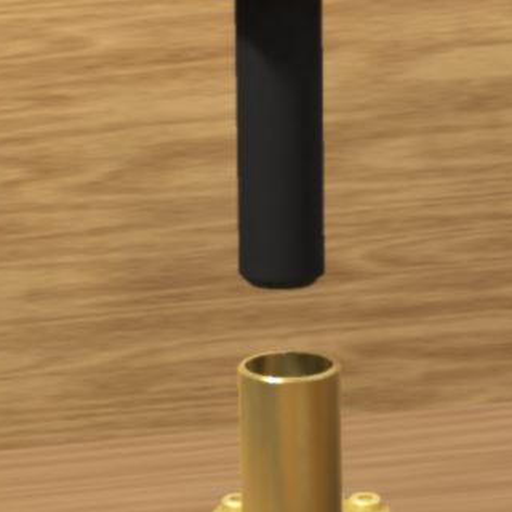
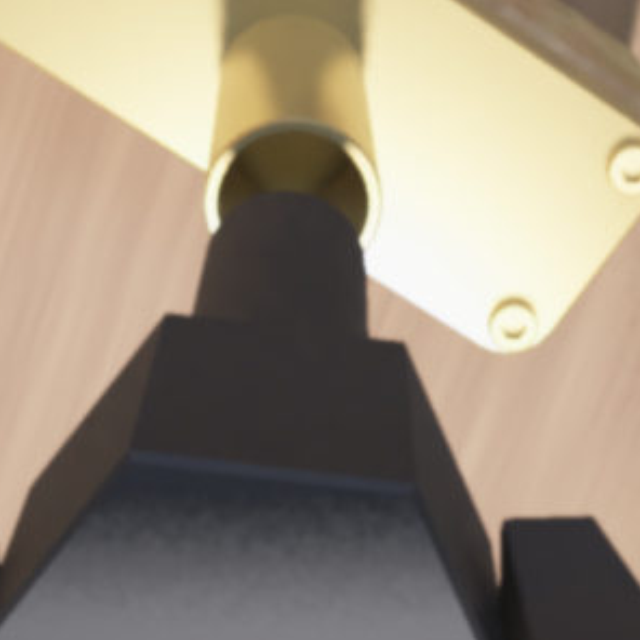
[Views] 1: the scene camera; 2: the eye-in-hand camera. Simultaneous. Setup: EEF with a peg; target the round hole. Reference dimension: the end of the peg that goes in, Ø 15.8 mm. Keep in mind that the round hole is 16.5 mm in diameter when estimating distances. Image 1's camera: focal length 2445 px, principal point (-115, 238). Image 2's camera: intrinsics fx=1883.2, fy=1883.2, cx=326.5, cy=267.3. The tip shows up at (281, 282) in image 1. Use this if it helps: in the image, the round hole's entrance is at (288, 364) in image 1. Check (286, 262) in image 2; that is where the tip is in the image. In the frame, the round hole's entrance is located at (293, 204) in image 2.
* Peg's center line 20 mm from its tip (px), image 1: (280, 177)
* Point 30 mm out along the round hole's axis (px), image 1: (285, 209)
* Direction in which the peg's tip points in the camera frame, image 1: [0.04, 0.98, 0.20]
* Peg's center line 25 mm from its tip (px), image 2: (277, 353)
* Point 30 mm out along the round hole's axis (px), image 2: (294, 309)
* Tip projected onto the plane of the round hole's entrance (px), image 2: (286, 210)
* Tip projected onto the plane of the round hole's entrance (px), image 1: (283, 364)
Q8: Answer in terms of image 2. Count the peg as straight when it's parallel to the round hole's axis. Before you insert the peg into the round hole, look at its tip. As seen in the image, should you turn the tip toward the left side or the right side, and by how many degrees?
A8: The left side, 2 degrees
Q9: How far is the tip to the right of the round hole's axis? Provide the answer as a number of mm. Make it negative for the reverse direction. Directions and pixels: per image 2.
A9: -0.7
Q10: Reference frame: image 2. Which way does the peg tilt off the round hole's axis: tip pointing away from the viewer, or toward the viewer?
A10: Away
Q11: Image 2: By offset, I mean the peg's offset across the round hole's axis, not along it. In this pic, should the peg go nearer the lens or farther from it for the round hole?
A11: Nearer
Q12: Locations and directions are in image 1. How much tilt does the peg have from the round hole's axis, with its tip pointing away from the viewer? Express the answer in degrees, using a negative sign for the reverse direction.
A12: -3
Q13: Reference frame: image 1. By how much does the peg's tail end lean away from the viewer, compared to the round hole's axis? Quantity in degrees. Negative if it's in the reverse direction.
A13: 3
